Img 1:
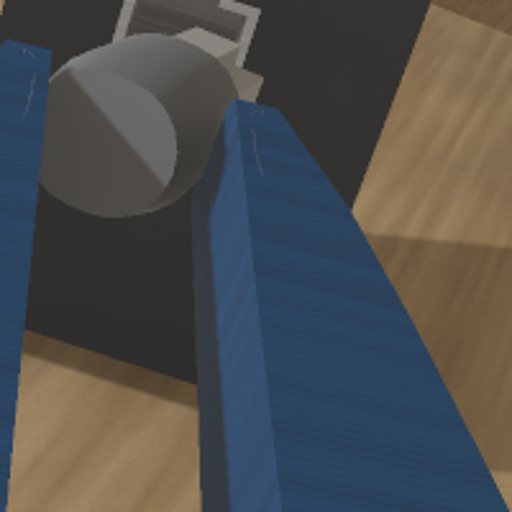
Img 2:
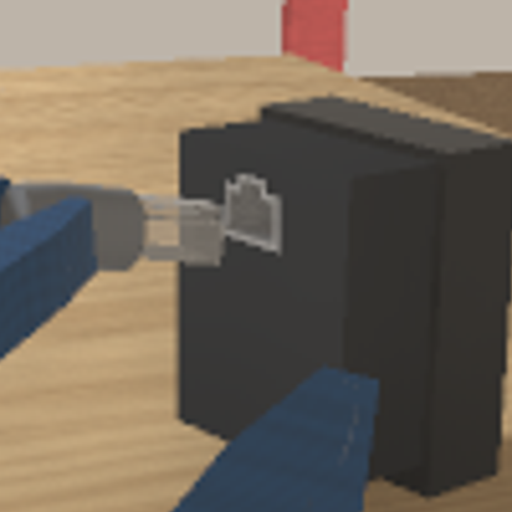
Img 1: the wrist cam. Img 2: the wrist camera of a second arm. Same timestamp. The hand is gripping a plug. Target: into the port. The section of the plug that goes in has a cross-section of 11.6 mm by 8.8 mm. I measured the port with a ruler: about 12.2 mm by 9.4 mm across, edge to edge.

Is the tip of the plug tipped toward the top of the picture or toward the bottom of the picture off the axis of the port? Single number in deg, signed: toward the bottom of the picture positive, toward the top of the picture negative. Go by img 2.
14
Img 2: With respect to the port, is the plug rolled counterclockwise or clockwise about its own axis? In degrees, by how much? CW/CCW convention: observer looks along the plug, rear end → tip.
clockwise, 2°
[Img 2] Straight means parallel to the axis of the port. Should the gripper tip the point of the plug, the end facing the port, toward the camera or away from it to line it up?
Away from it
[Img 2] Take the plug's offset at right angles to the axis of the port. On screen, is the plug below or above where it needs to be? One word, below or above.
below
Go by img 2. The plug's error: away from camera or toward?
Toward the camera.
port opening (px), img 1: (184, 28)
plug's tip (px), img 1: (200, 85)
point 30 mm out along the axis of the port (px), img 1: (151, 137)
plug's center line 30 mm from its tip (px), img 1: (117, 133)
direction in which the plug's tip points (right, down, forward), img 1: [0.28, -0.09, 0.96]
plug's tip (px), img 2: (208, 236)
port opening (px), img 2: (251, 216)
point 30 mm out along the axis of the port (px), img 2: (108, 243)
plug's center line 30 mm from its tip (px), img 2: (42, 223)
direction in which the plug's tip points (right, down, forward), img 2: [0.78, 0.04, 0.62]
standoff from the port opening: 12 mm
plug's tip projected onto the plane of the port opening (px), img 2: (263, 226)
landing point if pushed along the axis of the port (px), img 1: (210, 45)
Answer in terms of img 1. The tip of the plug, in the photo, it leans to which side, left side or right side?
right
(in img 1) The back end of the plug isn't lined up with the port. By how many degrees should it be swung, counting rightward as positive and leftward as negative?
+11°
